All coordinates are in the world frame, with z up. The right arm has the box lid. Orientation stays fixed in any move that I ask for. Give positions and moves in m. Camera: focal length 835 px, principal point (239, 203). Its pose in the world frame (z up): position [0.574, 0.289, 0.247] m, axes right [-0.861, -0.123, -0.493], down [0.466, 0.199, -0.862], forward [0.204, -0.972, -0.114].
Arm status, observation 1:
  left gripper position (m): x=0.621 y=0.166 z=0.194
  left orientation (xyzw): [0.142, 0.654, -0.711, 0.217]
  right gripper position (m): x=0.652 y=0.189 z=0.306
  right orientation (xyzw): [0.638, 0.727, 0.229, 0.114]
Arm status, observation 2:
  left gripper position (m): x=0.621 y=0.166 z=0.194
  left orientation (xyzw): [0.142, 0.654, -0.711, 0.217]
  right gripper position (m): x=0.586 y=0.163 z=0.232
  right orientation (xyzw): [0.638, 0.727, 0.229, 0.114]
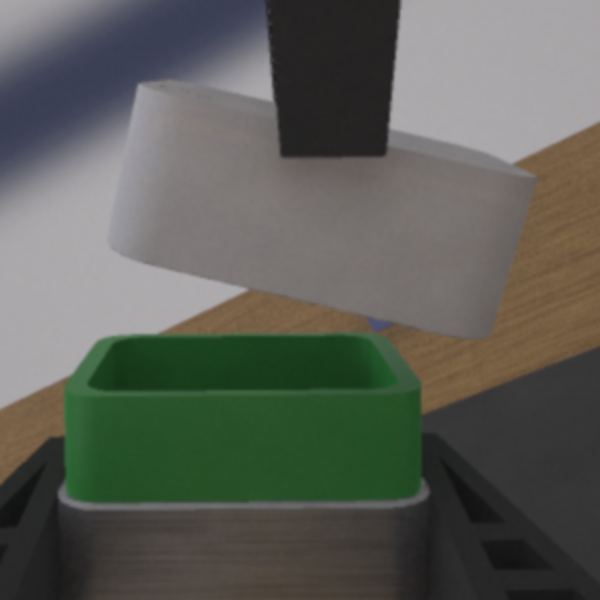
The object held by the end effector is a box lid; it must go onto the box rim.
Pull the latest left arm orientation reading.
[0.142, 0.654, -0.711, 0.217]
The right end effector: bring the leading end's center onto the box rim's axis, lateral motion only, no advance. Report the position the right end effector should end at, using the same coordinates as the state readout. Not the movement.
x=0.593 y=0.165 z=0.236
